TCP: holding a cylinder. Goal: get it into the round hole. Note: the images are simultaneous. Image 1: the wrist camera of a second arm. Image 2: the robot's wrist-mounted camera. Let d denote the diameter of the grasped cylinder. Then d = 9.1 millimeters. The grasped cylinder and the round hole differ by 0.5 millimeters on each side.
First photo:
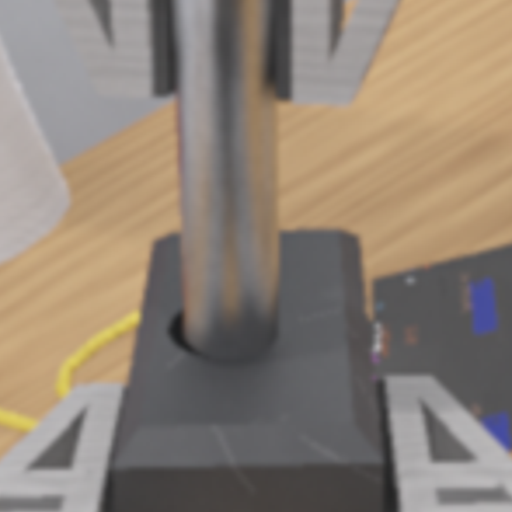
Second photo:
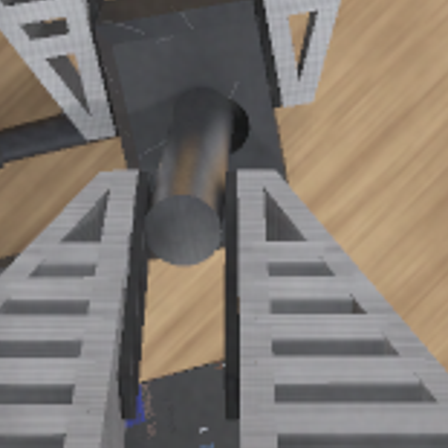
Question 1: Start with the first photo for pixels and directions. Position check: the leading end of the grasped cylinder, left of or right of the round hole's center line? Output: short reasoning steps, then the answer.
Leading end at (232,330), round hole at (218,327)
Gap along the axis ≈ 1.2 mm
Pushed straight in, it lands at (232,340)
Its miss has a component of 13.1 px right
Scale that way ≈ 10.23 px/mm
Offset = 13.1 / 10.23 = 1.3 mm
=> right
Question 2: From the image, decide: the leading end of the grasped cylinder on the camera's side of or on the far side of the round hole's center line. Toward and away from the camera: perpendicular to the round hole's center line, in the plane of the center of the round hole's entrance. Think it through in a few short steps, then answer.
The first photo: leading end at (232,330), round hole at (218,327)
The second photo: leading end at (203,116), round hole at (215,126)
Let g be the gap along the axis, d the offset away from the first photo's camera, and s the offset to the right in the first photo
s ≈ 1.3 mm
In the first photo it looks -0.4 mm out along the axis: 0.83 g + 0.55 d = -0.4
In the second photo it looks -1.4 mm out along the axis: 0.4 g + 0.88 d + 0.26 s = -1.4
Solving: g = 1.2 mm, d = -2.5 mm
=> camera's side
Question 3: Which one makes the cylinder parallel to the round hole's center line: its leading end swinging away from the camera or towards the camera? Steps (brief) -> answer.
If it were straight, the cylinder would be seen about 56° from end-on
It's seen about 54° from end-on
Its back end leans 56 - 54 = 2° towards the camera, so its leading end points away from the camera
=> towards
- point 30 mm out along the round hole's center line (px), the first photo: (200,42)
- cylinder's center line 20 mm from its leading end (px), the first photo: (228,148)
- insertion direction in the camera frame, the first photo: [0.04, 0.89, 0.45]
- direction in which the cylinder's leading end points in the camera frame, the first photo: [0.00, 0.87, 0.49]
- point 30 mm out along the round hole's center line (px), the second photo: (213,225)
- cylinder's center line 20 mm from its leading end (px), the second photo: (193,172)
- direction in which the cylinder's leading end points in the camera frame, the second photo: [0.05, -0.27, 0.96]
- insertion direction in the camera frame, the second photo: [0.01, -0.31, 0.95]
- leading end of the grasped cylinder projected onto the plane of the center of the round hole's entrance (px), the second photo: (203,113)
